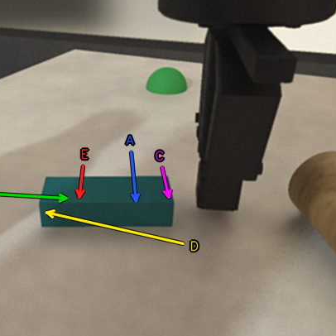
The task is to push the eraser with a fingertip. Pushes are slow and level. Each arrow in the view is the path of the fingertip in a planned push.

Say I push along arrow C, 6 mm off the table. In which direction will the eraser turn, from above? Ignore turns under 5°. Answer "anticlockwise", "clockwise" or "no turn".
clockwise
